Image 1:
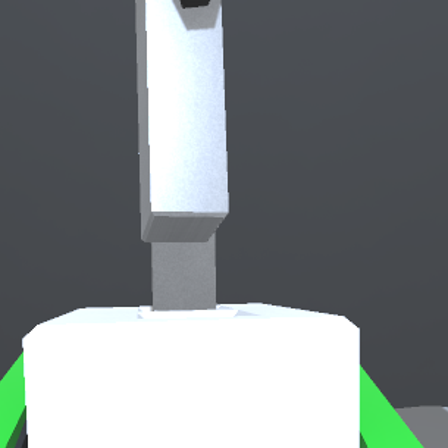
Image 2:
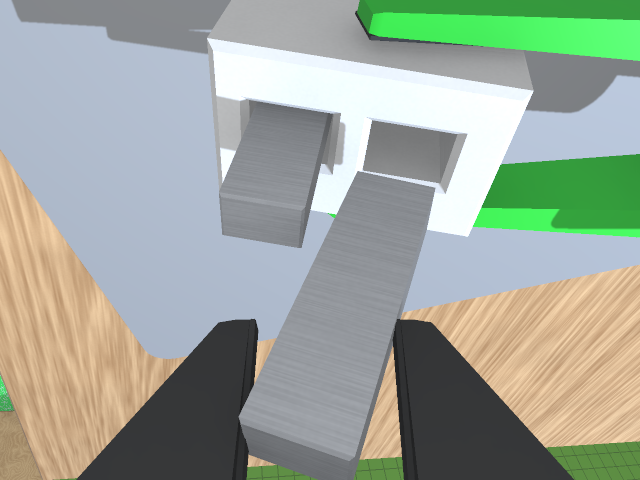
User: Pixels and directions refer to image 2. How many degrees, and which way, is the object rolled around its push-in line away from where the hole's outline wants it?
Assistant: 5° counterclockwise.

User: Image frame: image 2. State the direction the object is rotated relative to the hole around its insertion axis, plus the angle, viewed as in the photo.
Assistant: counterclockwise, 5°

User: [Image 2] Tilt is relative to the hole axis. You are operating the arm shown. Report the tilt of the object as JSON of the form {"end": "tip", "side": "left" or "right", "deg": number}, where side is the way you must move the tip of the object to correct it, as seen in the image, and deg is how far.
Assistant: {"end": "tip", "side": "left", "deg": 11}

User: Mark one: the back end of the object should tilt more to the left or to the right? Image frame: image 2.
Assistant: right

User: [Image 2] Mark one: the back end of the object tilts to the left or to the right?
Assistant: left

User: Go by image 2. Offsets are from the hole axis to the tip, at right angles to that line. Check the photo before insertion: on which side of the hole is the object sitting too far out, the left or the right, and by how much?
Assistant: The left, 2.3 mm

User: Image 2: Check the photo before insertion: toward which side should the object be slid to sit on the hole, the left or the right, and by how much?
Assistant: The right, 2.3 mm

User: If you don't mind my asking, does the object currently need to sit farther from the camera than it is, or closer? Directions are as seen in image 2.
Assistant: closer

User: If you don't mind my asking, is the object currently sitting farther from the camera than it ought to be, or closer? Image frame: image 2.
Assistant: farther

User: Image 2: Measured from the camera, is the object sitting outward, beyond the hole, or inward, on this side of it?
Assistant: Outward

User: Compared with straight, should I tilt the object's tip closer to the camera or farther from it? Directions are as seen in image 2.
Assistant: Closer to the camera.
